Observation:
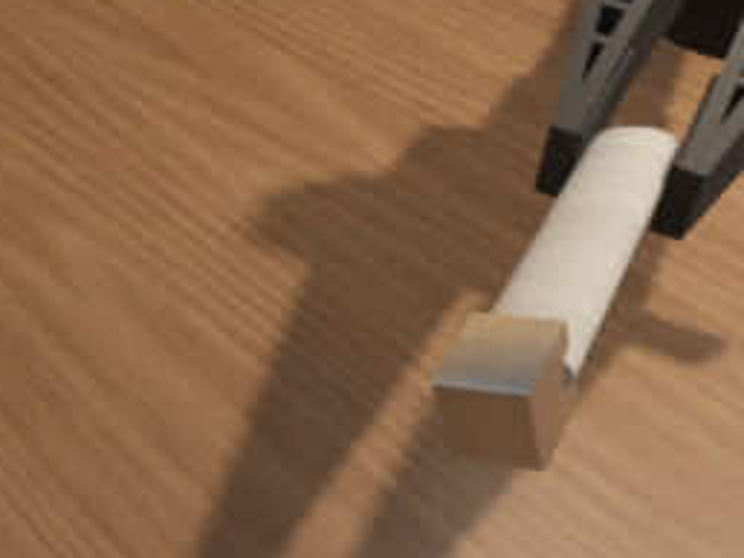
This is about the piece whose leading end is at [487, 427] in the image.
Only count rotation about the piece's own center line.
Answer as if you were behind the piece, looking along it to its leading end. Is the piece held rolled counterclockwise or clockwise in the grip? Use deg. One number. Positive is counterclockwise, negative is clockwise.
-21
